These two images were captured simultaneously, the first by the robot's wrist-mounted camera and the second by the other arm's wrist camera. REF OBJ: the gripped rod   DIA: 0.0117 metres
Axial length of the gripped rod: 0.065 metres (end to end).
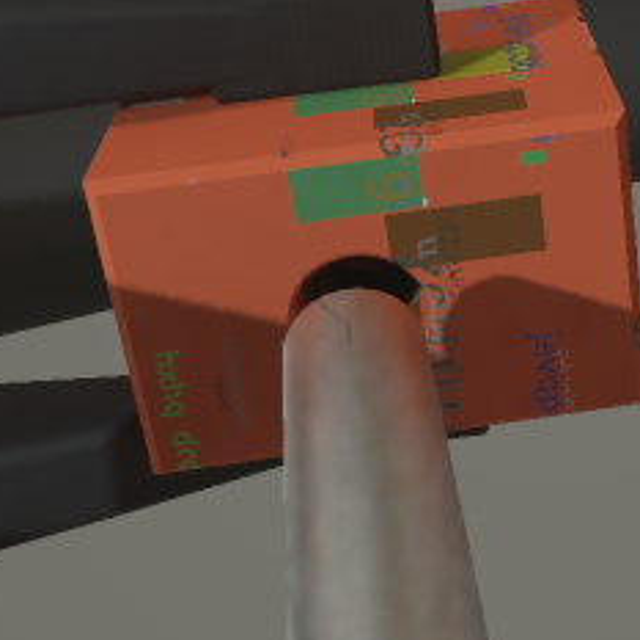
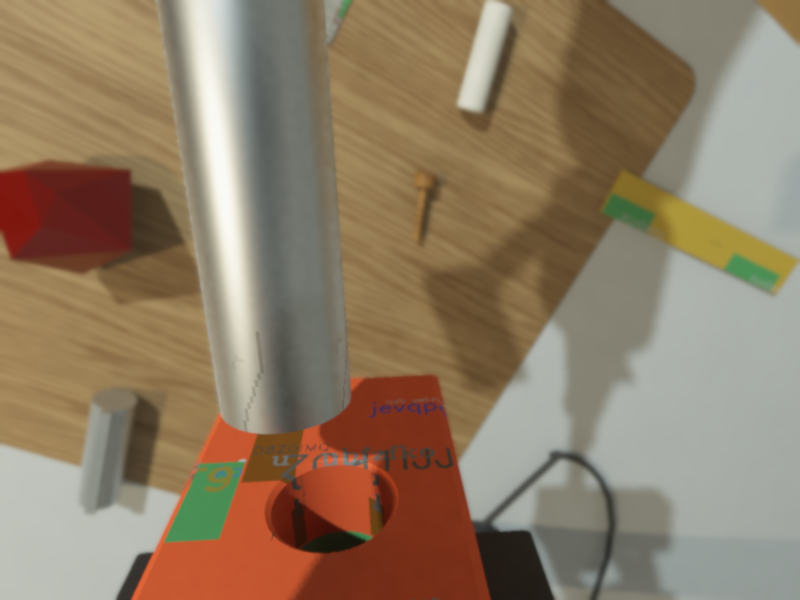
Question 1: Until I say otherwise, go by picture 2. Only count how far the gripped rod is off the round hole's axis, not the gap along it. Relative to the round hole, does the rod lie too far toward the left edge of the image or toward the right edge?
It lies too far toward the left edge.

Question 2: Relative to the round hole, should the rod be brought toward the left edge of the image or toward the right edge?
It should be brought toward the right edge.

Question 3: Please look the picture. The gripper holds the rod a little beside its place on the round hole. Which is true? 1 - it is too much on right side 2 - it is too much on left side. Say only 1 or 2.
2

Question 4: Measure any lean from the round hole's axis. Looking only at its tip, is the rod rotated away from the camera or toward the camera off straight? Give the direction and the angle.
Toward the camera, 4°
